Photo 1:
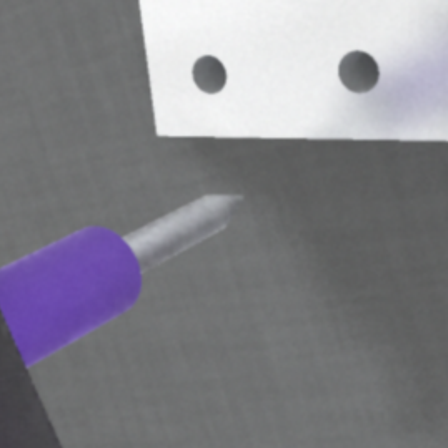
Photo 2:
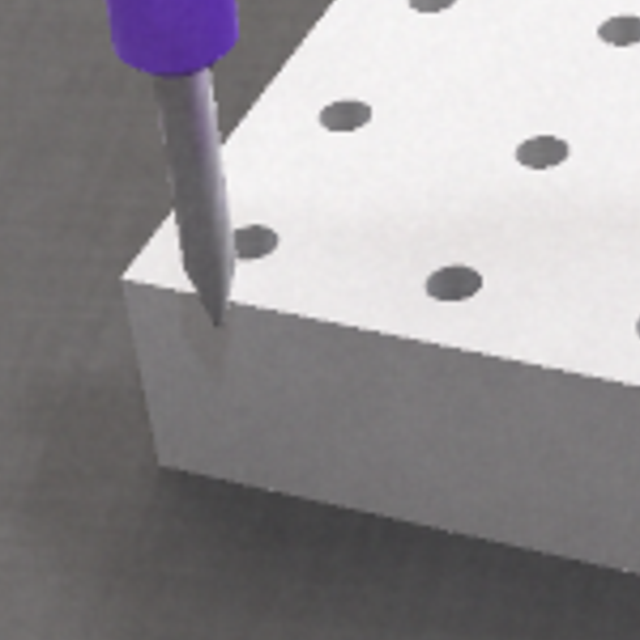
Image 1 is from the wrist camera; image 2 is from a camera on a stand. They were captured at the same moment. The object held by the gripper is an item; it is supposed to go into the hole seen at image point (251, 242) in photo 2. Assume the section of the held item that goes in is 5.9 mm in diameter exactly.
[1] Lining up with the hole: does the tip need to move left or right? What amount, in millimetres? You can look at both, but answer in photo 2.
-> right, 5 mm
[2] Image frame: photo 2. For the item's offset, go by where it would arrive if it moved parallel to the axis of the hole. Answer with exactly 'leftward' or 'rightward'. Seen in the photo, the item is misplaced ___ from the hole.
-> leftward
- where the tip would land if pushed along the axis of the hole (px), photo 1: (255, 189)
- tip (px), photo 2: (219, 326)
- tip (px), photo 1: (242, 197)
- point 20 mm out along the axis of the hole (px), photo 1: (138, 107)
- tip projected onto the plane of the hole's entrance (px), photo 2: (224, 355)
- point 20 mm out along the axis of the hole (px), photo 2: (226, 101)
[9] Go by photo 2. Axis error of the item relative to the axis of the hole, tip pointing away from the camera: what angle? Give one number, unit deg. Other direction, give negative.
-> -1.5
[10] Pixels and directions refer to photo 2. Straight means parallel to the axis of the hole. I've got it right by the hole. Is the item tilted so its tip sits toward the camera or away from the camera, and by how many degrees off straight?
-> Tip toward the camera, 1.5°
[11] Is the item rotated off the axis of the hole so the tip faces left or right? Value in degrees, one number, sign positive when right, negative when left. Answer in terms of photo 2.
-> -1.4
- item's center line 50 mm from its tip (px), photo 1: (49, 298)
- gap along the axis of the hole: 4 mm
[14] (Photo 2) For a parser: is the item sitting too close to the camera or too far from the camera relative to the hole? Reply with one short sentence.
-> It is too close to the camera.
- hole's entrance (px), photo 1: (209, 74)
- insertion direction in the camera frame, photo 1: [0.67, -0.36, 0.65]
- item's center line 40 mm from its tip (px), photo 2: (173, 20)
